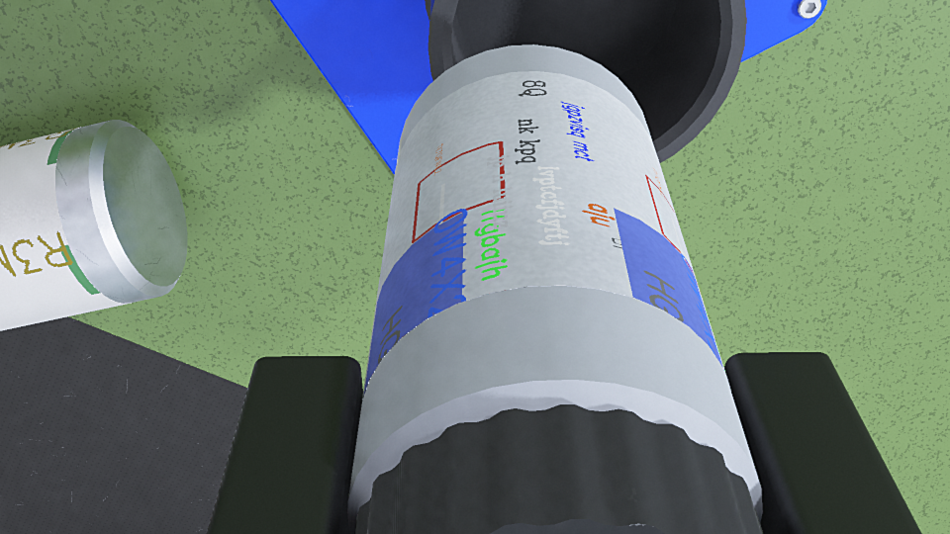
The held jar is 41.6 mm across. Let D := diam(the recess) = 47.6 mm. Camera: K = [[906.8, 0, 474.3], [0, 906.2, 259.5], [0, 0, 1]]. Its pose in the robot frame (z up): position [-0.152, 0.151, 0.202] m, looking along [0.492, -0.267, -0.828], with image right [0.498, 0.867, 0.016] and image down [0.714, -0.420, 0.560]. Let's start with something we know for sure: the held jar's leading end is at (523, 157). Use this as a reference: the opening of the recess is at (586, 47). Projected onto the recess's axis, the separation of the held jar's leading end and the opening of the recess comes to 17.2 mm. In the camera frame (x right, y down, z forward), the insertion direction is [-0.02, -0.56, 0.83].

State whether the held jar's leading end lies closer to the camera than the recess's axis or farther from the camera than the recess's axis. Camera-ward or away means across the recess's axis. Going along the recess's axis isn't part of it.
Farther
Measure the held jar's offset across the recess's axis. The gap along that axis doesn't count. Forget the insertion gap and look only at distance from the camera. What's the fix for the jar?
Move it toward the camera.
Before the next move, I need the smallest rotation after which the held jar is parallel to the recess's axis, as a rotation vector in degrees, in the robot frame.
[-2, -2, 0]
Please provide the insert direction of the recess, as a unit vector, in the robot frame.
[0.00, 0.00, -1.00]
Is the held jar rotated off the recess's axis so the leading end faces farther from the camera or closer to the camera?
Closer
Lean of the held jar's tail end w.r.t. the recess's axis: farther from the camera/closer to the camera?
Farther
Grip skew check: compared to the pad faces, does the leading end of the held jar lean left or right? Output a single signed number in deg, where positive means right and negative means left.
+1
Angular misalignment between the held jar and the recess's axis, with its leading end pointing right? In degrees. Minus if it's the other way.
+2
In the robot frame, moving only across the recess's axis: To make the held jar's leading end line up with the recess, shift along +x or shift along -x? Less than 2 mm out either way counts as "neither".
-x
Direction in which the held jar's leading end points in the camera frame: [0.00, -0.59, 0.80]
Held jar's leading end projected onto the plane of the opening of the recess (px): (517, 113)
